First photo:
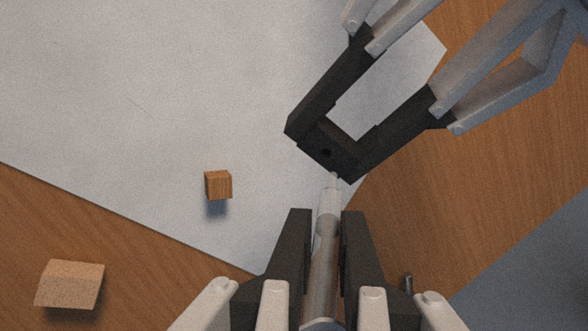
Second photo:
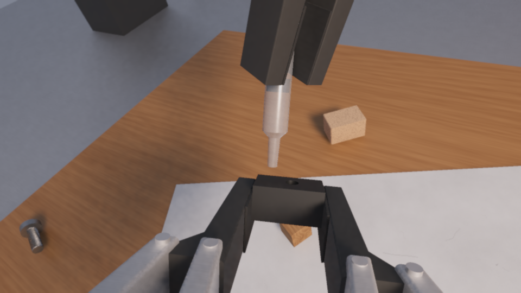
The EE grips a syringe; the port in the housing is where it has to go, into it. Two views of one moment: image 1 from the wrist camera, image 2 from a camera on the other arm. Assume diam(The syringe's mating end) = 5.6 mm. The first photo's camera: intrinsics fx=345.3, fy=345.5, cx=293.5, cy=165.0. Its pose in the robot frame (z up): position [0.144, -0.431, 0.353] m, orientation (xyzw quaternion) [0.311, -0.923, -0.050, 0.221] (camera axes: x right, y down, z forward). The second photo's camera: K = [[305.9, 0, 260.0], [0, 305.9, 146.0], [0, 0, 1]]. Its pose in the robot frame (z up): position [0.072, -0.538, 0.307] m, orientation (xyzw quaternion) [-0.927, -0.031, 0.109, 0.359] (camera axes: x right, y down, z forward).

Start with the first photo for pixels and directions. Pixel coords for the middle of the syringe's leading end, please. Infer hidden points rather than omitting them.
(333,175)

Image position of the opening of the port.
(325,153)

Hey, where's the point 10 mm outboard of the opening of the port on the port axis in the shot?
(324,164)

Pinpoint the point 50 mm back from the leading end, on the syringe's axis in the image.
(326,246)

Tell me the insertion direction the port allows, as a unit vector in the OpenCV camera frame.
[0.15, -0.59, 0.79]

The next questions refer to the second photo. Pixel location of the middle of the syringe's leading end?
(272,166)

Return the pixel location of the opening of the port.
(292,182)

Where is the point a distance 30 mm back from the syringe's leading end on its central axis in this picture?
(276,102)

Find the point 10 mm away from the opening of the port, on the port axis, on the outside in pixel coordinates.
(293,161)

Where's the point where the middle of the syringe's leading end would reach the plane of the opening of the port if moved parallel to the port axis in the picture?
(271,177)

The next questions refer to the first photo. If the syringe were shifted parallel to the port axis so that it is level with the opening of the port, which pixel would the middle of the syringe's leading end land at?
(333,168)

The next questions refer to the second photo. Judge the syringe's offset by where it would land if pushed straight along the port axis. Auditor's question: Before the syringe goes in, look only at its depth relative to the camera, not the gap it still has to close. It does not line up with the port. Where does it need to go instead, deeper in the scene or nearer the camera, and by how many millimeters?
Nearer the camera, 5 mm

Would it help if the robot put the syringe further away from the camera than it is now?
No

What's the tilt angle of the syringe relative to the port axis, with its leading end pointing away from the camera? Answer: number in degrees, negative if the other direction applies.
0
